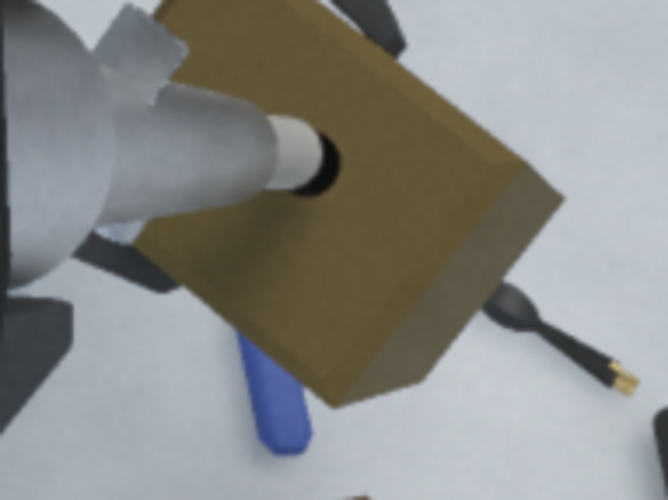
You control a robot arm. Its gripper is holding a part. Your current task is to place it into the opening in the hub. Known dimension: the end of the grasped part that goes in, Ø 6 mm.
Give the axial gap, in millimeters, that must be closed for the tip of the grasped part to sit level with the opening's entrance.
Can't tell exactly when looking along the axis: about 2 to 17 mm. A look from the side would settle it.
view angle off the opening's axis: 14.5°
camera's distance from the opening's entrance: 14.2 cm
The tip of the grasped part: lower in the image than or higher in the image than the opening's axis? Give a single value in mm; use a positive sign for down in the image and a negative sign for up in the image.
0.0
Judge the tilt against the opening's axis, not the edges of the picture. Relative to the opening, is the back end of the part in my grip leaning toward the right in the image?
No
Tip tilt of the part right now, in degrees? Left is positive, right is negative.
-3.6°
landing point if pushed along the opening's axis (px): (316, 164)
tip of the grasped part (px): (288, 153)
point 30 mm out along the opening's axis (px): (210, 126)
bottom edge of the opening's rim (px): (307, 197)
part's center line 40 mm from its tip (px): (80, 145)
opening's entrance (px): (307, 163)
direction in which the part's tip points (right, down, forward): [0.21, -0.03, 0.98]
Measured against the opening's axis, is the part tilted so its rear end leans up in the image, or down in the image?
down
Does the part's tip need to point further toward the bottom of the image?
Yes
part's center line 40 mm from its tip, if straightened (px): (120, 87)
